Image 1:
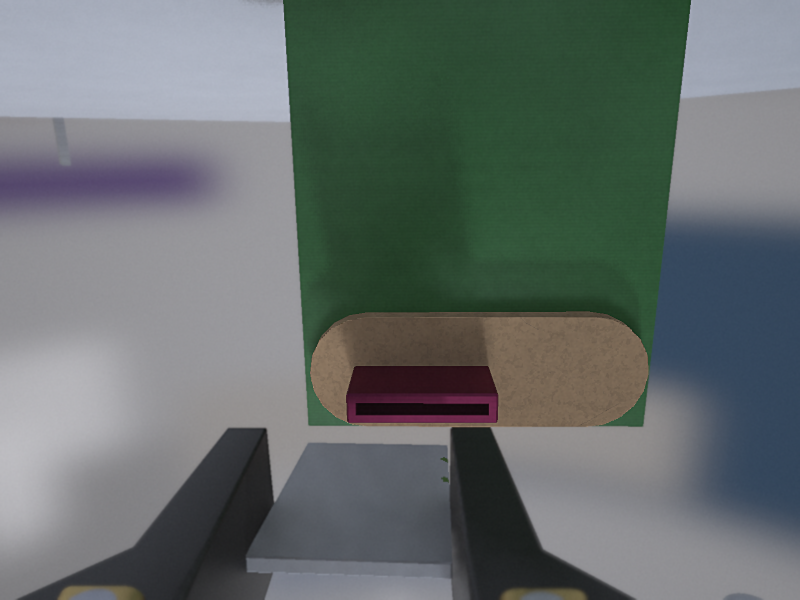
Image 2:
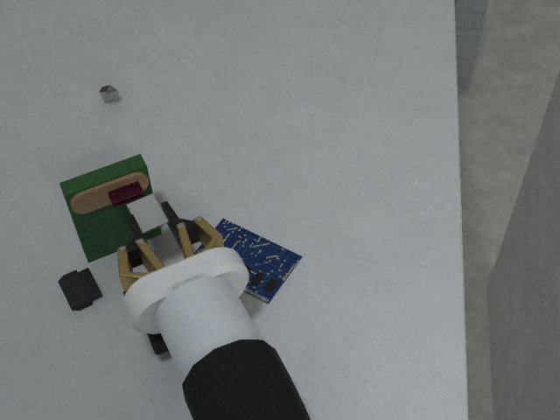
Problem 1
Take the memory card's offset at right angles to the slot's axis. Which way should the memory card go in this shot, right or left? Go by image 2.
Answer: It should go left.
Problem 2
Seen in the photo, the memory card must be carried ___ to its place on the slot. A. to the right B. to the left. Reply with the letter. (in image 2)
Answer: B
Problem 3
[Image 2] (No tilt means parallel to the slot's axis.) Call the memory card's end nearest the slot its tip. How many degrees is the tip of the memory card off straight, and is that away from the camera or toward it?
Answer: 6°, toward the camera
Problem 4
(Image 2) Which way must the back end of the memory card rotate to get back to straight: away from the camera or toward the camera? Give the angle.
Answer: Toward the camera, 6°
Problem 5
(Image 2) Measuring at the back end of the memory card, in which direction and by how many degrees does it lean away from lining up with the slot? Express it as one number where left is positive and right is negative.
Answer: -2°
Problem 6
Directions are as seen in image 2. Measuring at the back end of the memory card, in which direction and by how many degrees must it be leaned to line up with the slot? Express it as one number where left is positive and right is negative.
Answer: +2°
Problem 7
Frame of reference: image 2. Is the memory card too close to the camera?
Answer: Yes.
